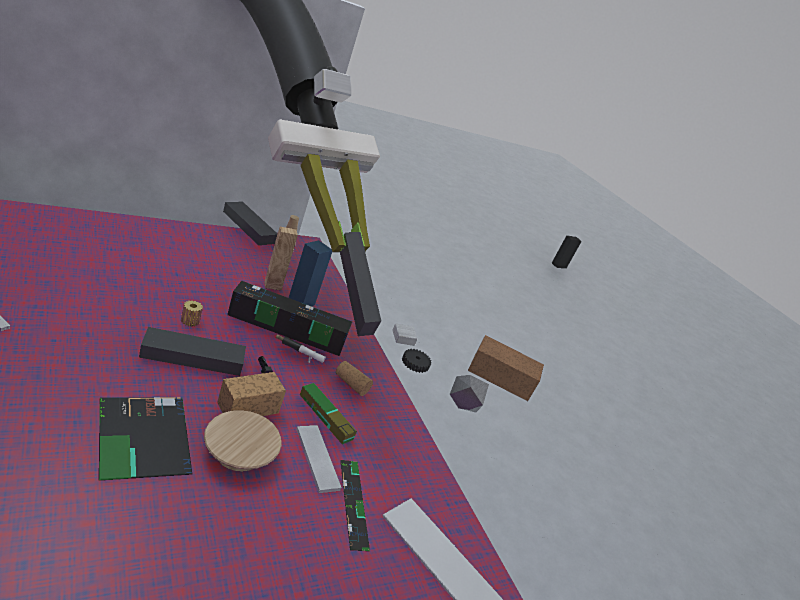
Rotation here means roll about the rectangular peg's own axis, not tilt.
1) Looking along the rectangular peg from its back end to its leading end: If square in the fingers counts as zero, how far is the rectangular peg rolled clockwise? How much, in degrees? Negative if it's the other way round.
15
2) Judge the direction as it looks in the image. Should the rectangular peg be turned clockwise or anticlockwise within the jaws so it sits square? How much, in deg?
Clockwise, 15°
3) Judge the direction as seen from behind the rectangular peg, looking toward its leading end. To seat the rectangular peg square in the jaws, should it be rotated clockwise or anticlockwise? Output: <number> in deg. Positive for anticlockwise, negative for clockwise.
15
